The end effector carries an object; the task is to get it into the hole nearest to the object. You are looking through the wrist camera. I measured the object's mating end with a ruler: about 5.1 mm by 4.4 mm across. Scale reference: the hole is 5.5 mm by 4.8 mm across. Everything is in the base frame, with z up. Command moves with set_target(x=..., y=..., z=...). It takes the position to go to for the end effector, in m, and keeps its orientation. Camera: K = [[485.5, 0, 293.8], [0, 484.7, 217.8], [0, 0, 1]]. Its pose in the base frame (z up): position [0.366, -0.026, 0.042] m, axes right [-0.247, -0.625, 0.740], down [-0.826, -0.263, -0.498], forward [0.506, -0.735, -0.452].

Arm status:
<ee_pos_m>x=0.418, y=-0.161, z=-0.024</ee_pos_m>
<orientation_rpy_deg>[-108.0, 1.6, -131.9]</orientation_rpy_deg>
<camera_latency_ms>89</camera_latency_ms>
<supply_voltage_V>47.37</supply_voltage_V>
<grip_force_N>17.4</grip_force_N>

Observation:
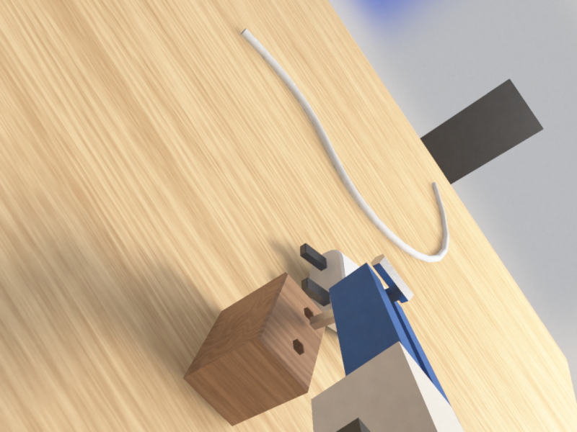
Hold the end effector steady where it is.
set_target(x=0.418, y=-0.161, z=-0.024)
